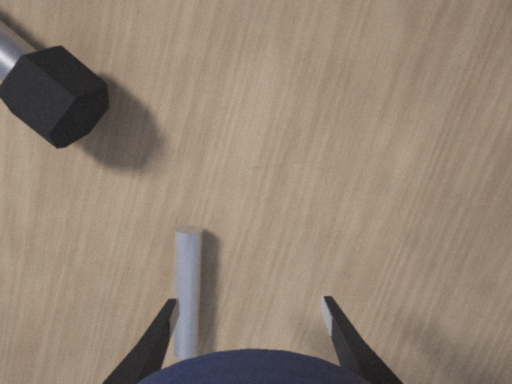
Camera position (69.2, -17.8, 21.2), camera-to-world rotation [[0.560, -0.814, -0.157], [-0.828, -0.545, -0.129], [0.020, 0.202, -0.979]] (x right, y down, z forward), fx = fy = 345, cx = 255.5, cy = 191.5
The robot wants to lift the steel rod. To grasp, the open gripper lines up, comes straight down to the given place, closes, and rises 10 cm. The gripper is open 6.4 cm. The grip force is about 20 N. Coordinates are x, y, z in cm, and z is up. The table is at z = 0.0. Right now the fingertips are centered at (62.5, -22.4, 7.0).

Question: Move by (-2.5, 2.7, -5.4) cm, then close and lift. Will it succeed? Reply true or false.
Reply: false
